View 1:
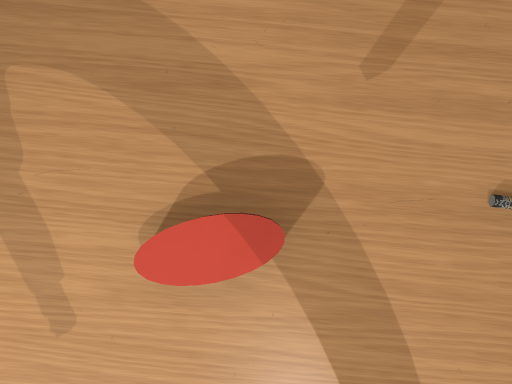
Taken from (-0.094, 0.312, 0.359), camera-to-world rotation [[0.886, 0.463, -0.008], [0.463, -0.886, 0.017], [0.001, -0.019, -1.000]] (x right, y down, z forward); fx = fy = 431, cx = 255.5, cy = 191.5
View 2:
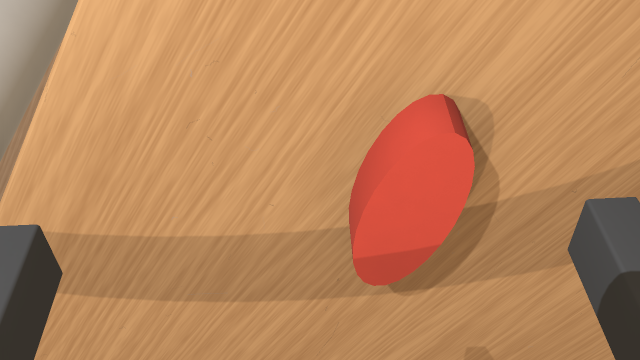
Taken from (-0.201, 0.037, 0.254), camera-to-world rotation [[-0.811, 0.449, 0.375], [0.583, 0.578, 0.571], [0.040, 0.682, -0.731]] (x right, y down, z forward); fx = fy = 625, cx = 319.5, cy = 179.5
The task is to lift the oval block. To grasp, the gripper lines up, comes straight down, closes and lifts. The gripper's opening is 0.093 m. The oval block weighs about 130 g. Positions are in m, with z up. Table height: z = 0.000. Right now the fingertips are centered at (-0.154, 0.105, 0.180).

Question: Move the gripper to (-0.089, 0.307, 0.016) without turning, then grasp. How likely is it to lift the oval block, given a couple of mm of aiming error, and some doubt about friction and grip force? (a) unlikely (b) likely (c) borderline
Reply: c
